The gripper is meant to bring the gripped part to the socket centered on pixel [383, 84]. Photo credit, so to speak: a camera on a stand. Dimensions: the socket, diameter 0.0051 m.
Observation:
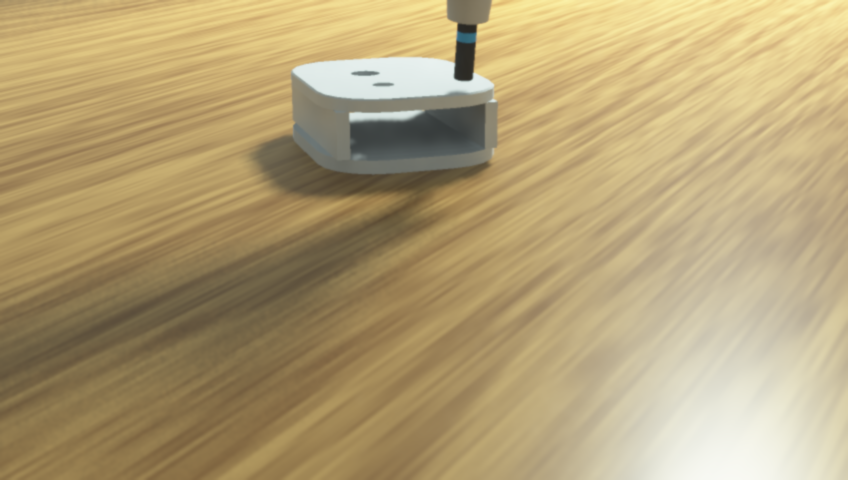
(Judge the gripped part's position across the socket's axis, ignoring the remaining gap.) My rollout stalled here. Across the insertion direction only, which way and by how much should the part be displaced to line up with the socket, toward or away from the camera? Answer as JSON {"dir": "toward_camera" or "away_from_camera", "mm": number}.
{"dir": "away_from_camera", "mm": 6.9}
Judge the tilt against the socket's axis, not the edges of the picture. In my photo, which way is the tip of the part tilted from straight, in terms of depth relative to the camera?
Away from the camera
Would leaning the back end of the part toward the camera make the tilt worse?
Yes
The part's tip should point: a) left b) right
b
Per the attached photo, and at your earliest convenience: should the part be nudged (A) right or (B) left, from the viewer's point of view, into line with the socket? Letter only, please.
B
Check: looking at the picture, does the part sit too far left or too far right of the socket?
Too far right
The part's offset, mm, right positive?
18.2 mm
